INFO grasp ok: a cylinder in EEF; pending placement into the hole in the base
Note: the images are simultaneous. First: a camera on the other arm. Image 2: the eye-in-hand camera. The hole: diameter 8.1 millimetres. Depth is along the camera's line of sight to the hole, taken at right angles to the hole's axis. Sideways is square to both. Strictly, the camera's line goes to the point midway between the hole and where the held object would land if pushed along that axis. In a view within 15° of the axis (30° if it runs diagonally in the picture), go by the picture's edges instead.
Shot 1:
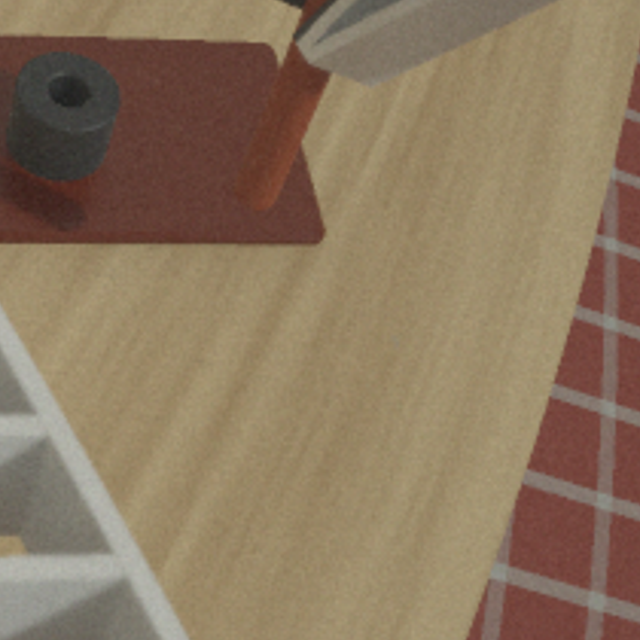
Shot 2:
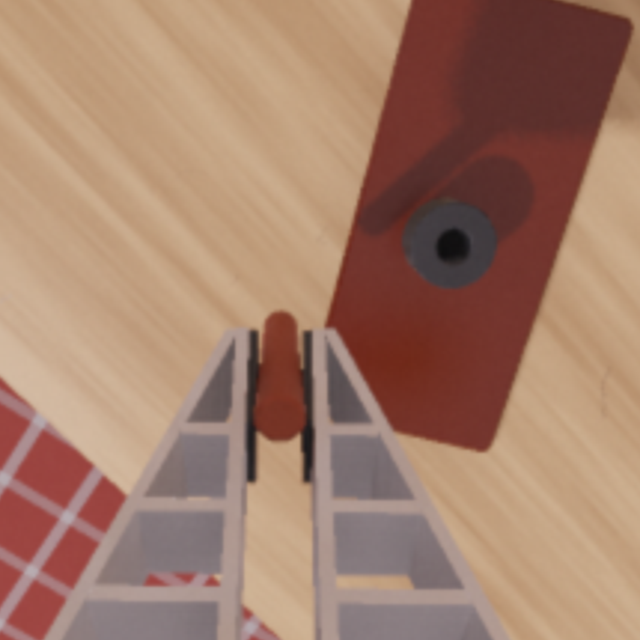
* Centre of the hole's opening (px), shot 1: (68, 89)
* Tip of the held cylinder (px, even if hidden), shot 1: (253, 194)
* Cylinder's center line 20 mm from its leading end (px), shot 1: (287, 116)
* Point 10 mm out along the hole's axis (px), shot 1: (77, 52)
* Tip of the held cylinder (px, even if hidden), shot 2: (280, 326)
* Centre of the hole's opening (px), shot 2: (454, 246)
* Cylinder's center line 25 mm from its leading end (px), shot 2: (280, 353)
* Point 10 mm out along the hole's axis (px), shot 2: (462, 251)
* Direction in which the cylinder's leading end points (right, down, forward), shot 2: [0.02, -0.30, 0.95]
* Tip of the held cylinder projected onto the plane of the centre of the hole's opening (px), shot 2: (280, 313)
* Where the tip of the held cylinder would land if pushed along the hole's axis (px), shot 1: (231, 245)
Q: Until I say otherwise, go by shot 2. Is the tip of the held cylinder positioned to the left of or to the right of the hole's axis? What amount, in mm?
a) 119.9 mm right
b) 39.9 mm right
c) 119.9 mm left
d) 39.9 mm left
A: d
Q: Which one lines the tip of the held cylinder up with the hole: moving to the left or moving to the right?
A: Right
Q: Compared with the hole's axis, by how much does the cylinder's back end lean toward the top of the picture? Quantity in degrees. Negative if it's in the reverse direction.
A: 0
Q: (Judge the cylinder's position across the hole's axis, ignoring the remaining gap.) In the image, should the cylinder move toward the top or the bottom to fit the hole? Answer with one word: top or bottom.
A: top
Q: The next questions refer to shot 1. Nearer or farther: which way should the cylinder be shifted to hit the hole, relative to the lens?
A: Farther
